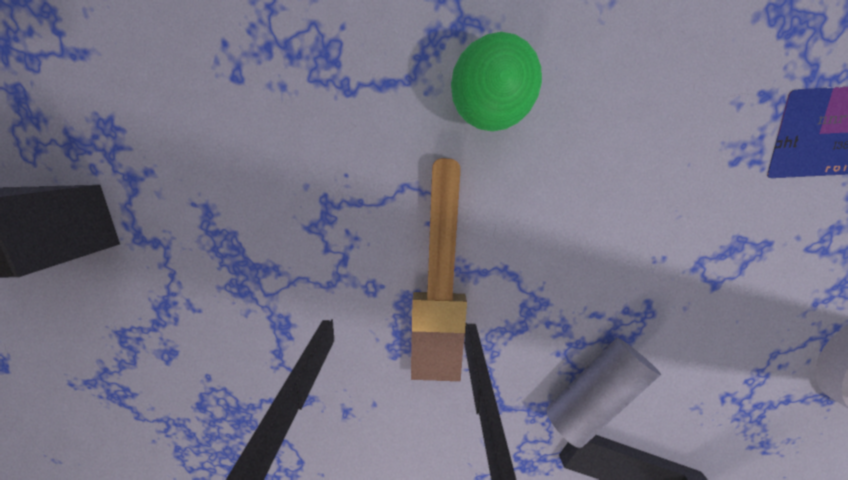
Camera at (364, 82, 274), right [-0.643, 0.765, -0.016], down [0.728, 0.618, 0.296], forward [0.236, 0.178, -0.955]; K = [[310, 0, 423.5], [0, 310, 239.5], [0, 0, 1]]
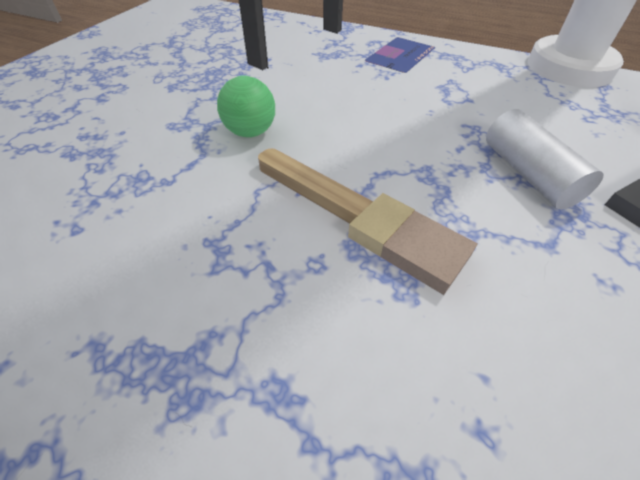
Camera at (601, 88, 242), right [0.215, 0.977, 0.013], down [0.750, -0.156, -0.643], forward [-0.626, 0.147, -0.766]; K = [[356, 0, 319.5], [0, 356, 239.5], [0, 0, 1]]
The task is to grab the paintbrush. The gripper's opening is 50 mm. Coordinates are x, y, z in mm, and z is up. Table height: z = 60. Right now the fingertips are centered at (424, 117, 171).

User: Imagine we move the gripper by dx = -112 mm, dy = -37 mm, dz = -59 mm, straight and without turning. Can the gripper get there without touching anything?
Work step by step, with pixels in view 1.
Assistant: Path of the gripper's tip: (399, 331) to (501, 49)
Height above the table: 111 mm to 52 mm
Nothing is in the way.
Answer: Yes
